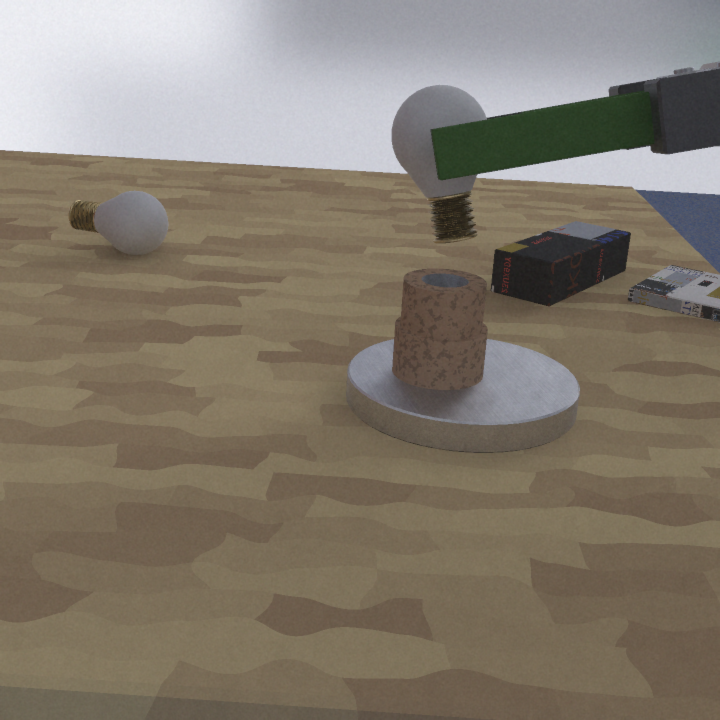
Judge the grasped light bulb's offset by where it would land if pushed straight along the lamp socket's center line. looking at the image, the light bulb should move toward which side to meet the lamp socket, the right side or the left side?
the left side

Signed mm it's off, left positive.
-2.6 mm

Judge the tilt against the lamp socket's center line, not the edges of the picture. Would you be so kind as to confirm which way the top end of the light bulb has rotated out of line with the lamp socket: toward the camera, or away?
Away

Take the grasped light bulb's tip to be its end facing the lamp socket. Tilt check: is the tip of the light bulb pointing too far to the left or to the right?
right

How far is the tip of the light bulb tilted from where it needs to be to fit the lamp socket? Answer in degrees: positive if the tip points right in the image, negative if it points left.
+13°
